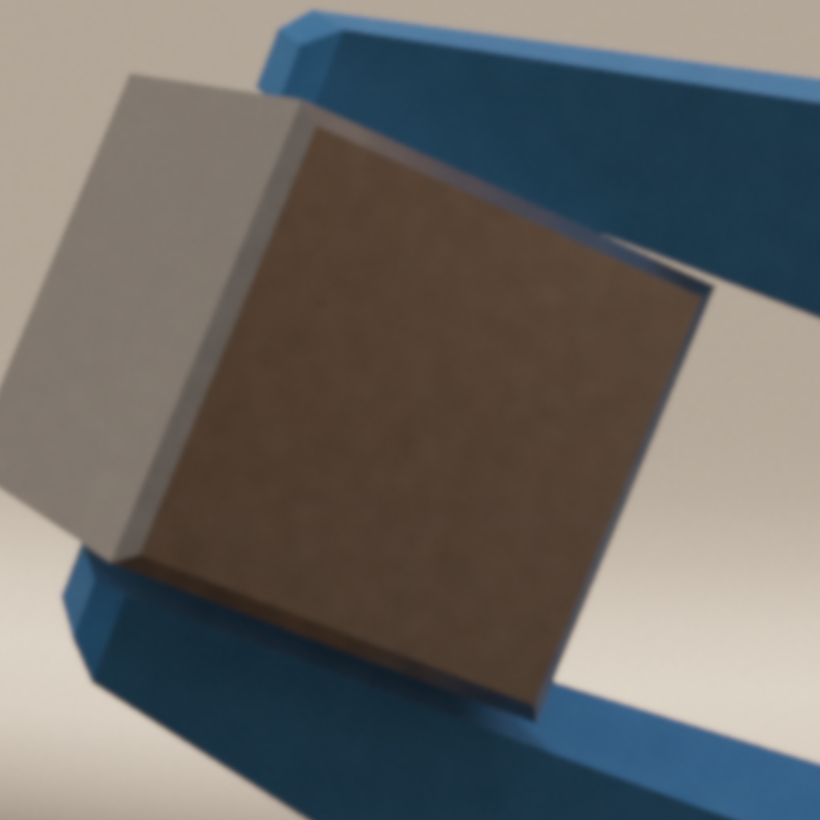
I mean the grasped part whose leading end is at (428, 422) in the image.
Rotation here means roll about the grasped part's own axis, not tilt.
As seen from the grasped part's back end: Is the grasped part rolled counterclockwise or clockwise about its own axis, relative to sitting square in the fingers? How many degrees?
Counterclockwise, 3.6°
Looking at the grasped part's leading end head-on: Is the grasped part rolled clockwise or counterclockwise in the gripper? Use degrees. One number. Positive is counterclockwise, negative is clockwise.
-3.6
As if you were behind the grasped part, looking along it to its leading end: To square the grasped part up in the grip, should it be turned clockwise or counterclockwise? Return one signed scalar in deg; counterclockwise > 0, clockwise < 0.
-3.6
